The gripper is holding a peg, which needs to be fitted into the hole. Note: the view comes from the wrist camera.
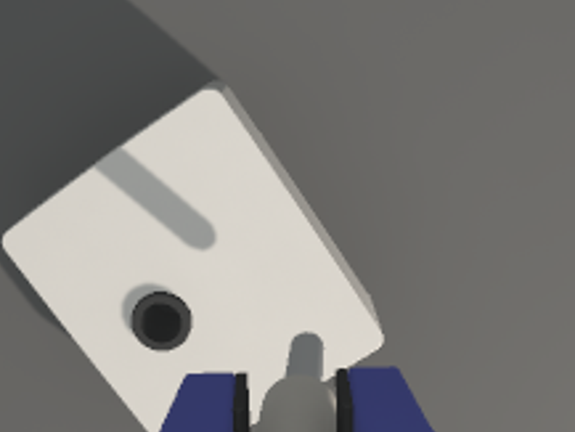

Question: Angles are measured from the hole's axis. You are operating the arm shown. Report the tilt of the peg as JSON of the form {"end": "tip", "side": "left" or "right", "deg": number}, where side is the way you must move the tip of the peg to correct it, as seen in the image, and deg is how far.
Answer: {"end": "tip", "side": "left", "deg": 4}
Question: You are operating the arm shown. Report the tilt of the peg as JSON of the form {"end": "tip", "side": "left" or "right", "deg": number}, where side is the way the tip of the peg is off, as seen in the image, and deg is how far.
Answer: {"end": "tip", "side": "right", "deg": 4}
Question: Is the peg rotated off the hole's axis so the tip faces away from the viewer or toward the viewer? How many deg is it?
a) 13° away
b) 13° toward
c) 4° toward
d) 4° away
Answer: d
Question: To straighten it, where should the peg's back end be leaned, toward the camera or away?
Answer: It should be leaned away from the camera.
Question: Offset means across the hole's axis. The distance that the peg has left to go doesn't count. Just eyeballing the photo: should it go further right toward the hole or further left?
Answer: It should go further left.
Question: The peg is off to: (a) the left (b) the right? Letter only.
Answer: b
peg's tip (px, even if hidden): [307, 346]
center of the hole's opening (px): [160, 323]
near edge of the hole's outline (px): [163, 303]
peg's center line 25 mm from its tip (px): [303, 380]
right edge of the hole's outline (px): [181, 326]
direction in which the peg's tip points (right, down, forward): [0.04, -0.37, 0.93]
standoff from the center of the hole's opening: 14.3 mm
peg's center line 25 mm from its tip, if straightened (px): [310, 390]
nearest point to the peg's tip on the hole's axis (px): [153, 343]
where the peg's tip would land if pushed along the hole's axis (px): [305, 326]
